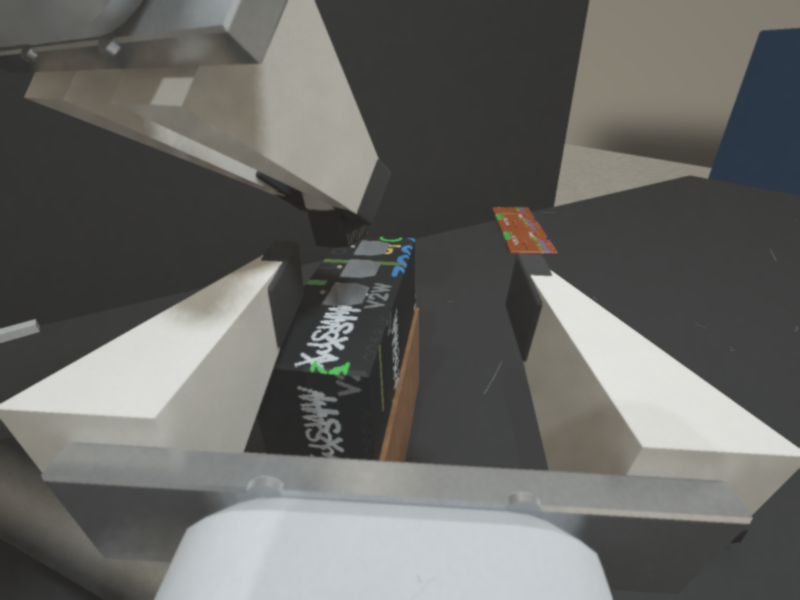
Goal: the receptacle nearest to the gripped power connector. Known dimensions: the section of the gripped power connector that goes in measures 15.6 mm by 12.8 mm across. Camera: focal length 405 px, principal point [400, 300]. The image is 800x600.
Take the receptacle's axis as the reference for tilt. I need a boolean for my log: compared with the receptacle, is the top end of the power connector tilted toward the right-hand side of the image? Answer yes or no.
no

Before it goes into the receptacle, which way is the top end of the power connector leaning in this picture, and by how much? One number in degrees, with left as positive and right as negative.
7°

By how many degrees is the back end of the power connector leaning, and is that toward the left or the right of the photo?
7°, toward the left.

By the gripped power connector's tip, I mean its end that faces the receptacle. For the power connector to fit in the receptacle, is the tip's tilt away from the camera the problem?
No

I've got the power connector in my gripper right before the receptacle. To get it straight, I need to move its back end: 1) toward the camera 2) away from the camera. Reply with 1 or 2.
1

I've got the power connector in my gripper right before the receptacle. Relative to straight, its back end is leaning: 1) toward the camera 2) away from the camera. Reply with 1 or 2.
2

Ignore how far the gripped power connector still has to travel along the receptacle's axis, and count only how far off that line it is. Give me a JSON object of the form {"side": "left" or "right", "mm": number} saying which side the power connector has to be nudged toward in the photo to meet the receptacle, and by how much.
{"side": "left", "mm": 1}

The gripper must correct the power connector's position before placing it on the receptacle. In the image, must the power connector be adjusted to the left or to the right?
To the left

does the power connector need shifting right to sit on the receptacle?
no
